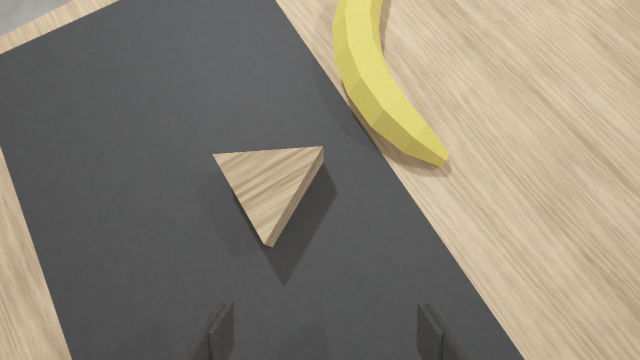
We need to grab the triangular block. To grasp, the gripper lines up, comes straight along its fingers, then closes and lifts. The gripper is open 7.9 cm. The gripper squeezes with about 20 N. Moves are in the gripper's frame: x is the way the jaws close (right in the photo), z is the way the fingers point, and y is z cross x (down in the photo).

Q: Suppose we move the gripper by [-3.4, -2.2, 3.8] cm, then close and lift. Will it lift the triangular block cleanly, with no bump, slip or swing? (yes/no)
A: no

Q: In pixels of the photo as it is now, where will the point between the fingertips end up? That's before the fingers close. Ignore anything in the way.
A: [263, 248]

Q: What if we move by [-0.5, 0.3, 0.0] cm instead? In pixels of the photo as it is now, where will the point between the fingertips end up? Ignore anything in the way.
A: [313, 330]
